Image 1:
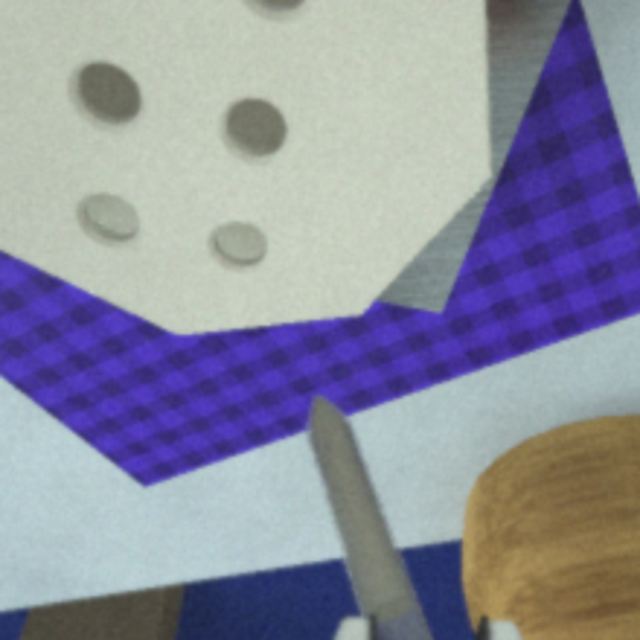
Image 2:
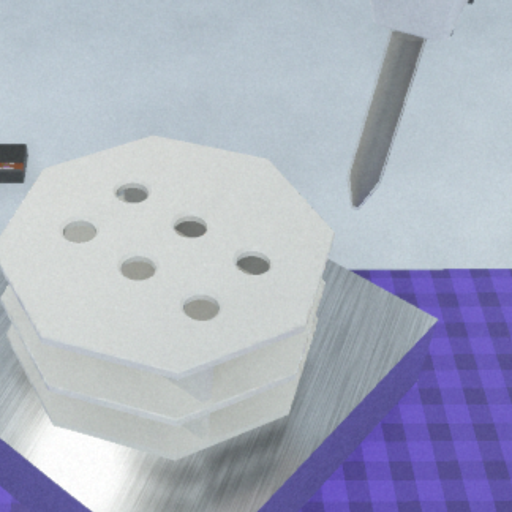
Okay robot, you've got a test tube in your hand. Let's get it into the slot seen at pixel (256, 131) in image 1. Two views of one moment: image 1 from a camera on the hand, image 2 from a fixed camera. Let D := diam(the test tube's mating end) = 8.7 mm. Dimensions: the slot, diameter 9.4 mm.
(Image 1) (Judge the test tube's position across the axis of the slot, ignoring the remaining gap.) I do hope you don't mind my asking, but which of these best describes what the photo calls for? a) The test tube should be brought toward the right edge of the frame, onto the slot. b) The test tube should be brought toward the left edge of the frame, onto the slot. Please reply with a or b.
b
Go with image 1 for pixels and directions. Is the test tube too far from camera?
Yes
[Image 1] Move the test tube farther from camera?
No
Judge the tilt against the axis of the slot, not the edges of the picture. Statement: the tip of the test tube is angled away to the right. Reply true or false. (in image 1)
false
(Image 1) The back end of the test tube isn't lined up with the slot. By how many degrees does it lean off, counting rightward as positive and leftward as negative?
+17°
